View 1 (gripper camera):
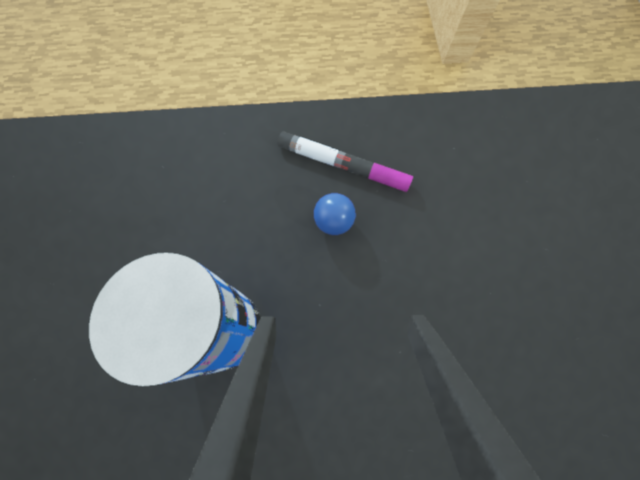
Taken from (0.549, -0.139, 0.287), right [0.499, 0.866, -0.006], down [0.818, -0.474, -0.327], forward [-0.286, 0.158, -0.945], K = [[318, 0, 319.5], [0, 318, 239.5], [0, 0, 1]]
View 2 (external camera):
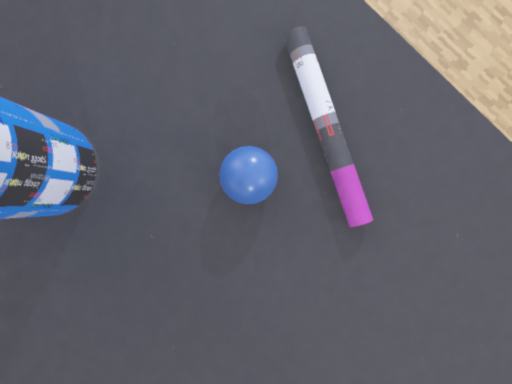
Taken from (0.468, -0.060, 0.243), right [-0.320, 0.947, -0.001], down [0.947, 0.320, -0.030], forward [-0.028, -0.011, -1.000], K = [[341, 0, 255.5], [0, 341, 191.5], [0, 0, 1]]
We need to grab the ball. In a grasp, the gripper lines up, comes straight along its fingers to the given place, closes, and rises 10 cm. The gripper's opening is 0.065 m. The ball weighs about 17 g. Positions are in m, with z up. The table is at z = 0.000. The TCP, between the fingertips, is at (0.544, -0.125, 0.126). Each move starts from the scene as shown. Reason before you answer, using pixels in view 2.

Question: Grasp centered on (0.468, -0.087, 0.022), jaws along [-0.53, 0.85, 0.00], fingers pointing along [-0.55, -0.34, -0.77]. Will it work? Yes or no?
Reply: Open fingertips: (167, 200) and (265, 177)
Their height above the table: 0.022 m
Way in: a finger hits the ball at (268, 187).
Answer: No

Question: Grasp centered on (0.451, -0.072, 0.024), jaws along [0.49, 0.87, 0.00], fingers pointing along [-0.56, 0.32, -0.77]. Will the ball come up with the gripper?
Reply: Open fingertips: (212, 133) and (279, 208)
Their height above the table: 0.024 m
Way in: clear.
The fingers overlap it by 0.015 m from their tips.
Width at the pads: 0.036 m
Once gripped, the pads press on it about 15° from head-on.
Weight: about 17 g
Center of mass: (248, 175)
The pads can hold that.
Answer: Yes.
